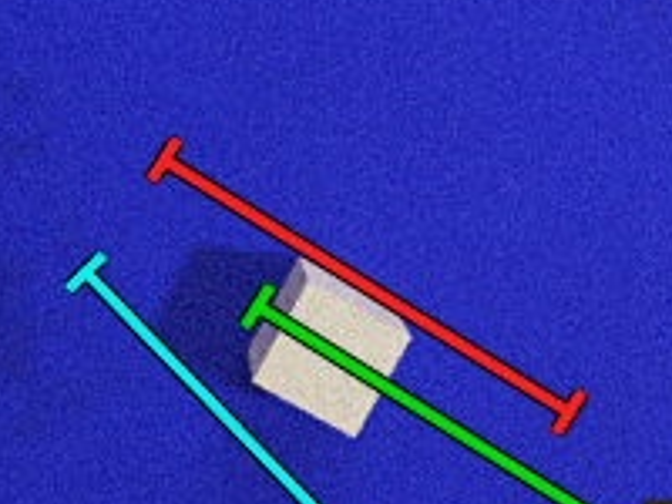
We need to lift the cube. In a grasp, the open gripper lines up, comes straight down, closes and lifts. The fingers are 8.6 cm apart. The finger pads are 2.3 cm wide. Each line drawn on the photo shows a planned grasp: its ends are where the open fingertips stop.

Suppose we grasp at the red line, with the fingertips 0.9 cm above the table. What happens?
It's held firmly, and lifts cleanly.
